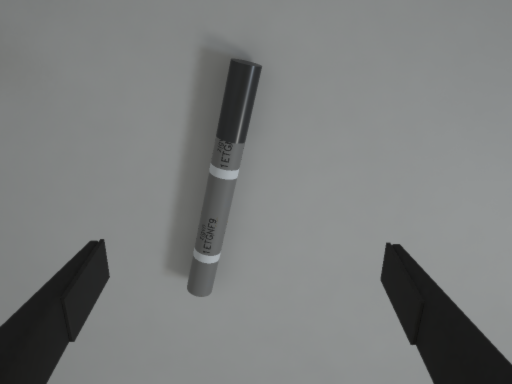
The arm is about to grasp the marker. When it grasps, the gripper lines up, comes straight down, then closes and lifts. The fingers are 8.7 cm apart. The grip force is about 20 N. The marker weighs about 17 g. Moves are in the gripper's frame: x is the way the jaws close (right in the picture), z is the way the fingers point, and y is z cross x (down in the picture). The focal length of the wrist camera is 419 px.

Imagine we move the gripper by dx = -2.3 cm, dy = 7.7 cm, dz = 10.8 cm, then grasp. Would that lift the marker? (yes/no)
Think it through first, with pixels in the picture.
Open fingertips: [141, 269] and [280, 270]
Their height above the table: 0.5 cm
Way in: clear.
The fingers overlap it by 1.2 cm from their tips.
Width at the pads: 1.7 cm
Once gripped, the pads press on it head-on.
Weight: about 17 g
Center of mass: [220, 187], 5.8 cm horizontally from the middle of where it's gripped
The pads can hold that.
Answer: yes
